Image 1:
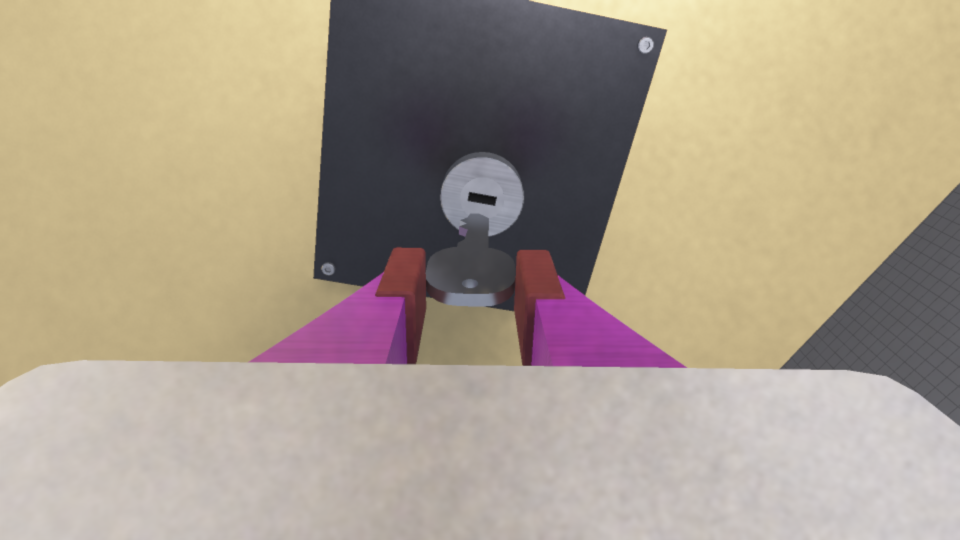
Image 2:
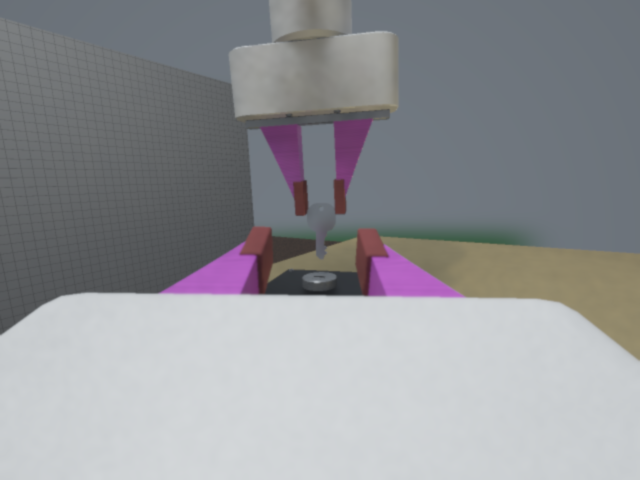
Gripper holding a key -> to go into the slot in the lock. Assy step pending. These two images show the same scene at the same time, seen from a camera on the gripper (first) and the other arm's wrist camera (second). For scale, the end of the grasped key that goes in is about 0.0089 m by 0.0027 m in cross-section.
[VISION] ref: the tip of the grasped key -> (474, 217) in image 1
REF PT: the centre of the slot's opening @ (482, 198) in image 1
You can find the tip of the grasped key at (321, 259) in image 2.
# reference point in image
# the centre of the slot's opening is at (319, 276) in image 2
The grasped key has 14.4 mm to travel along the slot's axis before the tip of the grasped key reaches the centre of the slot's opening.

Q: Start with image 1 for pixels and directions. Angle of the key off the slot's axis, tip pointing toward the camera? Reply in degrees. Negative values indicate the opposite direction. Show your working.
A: Tip at (474, 217)
30 mm back along its center line: (471, 267)
If it were straight, that would be at (473, 256)
The difference has a component of 10.9 px away from the camera
At about 3.42 px/mm, that's 10.9 / 3.42 = 3.2 mm
Its rear end leans asin(3.2 / 30) = 6° that way, so its tip points toward the camera
Answer: 6

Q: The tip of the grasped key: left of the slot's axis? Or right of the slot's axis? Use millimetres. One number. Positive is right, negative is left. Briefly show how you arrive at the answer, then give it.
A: Tip at (474, 217), slot at (482, 198)
Gap along the axis ≈ 14.4 mm
Pushed straight in, it lands at (475, 202)
Its miss has a component of 7.1 px left
Scale that way ≈ 2.97 px/mm
Offset = 7.1 / 2.97 = 2.4 mm
Answer: -2.4

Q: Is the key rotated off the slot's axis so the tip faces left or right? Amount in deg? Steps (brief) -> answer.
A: Tip at (474, 217)
30 mm back along its center line: (471, 267)
If it were straight, that would be at (473, 256)
The difference has a component of 2.1 px left
At about 3.77 px/mm, that's 2.1 / 3.77 = 0.6 mm
Its rear end leans asin(0.6 / 30) = 1° that way, so its tip points right
Answer: 1° right

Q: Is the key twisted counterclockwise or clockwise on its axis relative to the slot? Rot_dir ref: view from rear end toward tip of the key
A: Counterclockwise

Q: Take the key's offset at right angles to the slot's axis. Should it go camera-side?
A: Yes.
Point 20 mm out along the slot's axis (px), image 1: (482, 219)
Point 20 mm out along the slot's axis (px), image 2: (318, 252)
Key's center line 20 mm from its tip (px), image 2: (321, 234)
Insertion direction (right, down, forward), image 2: [0.04, 0.98, 0.17]
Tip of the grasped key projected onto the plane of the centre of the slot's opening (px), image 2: (322, 276)

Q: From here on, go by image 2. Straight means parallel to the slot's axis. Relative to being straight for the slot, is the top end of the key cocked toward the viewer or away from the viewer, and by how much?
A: Away from the viewer, 6°

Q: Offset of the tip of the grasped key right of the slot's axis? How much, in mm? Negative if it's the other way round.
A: 2.5

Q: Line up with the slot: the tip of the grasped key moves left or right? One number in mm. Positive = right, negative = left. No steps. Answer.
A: -2.5
